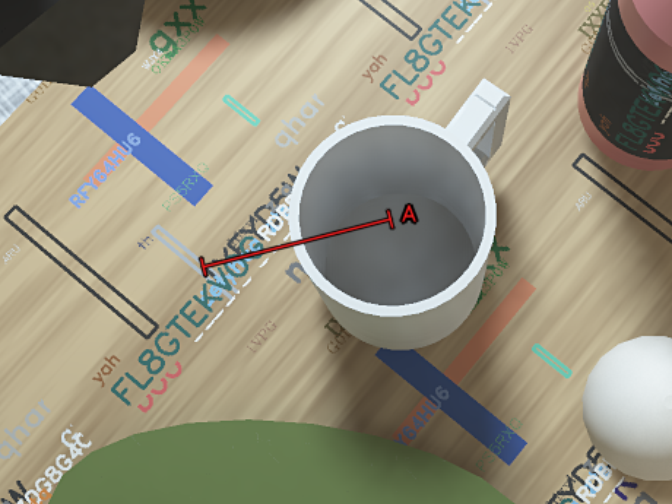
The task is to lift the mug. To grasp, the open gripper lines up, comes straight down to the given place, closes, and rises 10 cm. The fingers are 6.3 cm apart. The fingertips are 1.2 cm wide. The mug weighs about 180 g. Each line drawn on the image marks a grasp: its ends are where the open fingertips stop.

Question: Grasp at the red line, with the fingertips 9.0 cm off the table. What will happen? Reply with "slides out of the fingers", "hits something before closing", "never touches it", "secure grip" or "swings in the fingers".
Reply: never touches it
